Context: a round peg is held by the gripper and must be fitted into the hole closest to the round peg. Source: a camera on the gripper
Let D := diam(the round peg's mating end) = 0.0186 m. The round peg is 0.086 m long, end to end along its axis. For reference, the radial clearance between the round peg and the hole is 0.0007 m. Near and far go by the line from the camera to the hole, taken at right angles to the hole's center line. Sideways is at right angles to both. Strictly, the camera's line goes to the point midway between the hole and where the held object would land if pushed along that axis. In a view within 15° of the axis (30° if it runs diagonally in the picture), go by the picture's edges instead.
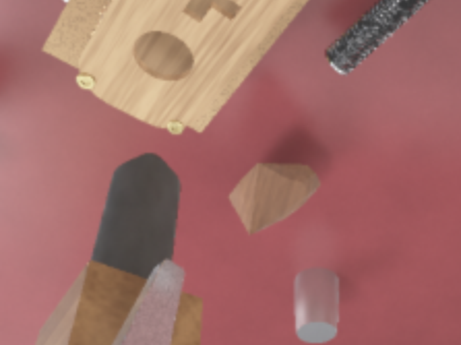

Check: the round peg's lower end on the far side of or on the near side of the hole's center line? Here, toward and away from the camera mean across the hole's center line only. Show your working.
Tip at (150, 163), hole at (163, 57)
Gap along the axis ≈ 49.4 mm
Pushed straight in, it lands at (175, 72)
Its miss has a component of 10.7 px to the far side
Scale that way ≈ 2.29 px/mm
Offset = 10.7 / 2.29 = 4.7 mm
So: far side

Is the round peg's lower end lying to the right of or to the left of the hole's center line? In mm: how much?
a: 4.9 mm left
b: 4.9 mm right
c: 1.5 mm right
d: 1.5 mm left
b

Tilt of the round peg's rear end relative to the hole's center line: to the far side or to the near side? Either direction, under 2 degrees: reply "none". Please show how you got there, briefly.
Tip at (150, 163)
50 mm back along its center line: (129, 278)
If it were straight, that would be at (115, 295)
The difference has a component of 17.1 px to the near side
At about 2.35 px/mm, that's 17.1 / 2.35 = 7.3 mm
Its rear end leans asin(7.3 / 50) = 8° that way, so its tip points to the far side
So: near side

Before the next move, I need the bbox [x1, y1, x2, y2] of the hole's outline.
[133, 31, 193, 81]

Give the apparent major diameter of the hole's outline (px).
63 px

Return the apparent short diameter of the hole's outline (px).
46 px

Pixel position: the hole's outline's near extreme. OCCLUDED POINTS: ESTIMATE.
(170, 33)

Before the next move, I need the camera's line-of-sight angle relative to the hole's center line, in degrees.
35 degrees

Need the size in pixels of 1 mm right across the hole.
3.2

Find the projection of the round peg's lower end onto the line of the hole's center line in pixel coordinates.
(136, 147)
